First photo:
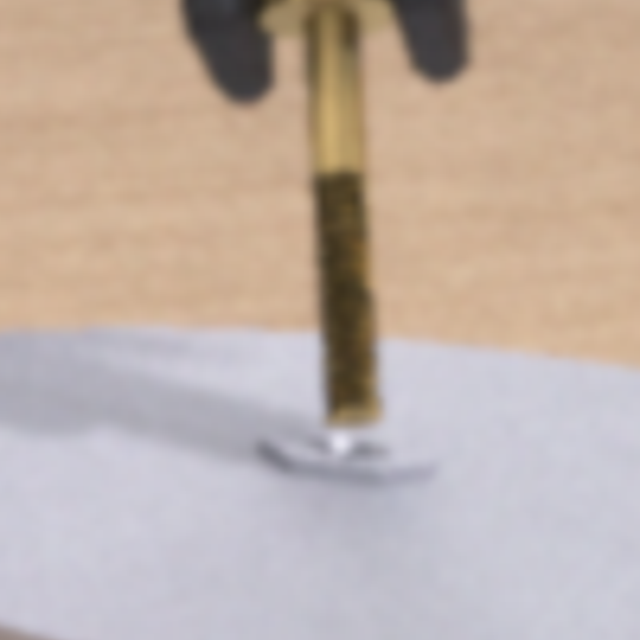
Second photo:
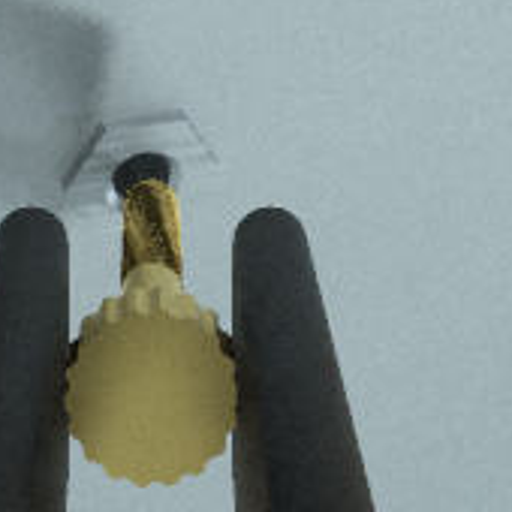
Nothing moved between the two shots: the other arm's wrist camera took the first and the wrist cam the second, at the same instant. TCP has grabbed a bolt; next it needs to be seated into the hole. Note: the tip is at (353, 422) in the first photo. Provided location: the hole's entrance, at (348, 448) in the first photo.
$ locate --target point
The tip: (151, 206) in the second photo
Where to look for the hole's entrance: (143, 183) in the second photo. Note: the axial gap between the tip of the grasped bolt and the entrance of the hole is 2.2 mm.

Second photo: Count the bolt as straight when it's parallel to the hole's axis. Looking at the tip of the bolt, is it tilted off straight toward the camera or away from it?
Away

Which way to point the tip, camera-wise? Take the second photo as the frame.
Toward the camera.

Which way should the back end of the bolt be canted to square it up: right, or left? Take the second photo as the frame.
It should be canted right.

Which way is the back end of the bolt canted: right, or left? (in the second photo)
It's canted left.

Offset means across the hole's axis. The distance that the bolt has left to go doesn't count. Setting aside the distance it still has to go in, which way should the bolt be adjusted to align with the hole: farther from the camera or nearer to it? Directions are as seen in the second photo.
Nearer

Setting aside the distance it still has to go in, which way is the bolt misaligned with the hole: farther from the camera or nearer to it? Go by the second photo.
Farther
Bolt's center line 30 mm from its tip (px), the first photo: (333, 69)
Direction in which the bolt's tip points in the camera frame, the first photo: [0.11, 0.91, -0.41]
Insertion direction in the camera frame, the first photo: [-0.14, 0.99, -0.02]
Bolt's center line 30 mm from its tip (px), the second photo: (151, 344)
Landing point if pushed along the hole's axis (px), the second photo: (145, 189)
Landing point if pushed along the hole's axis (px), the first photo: (349, 450)
